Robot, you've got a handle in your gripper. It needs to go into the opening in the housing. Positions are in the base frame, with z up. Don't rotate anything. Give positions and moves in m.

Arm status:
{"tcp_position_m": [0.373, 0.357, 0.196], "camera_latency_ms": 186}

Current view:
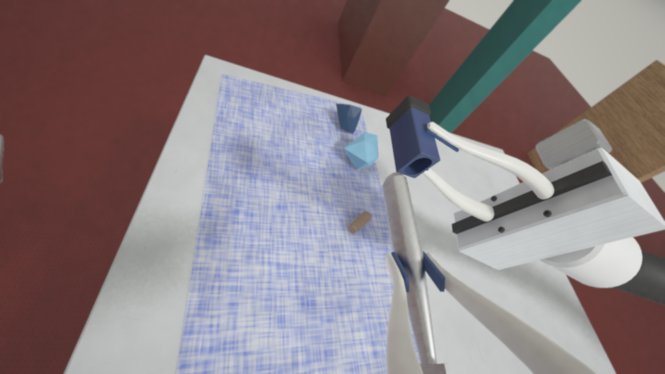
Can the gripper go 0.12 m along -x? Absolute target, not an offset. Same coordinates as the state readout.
[0.253, 0.357, 0.196]

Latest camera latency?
186 ms
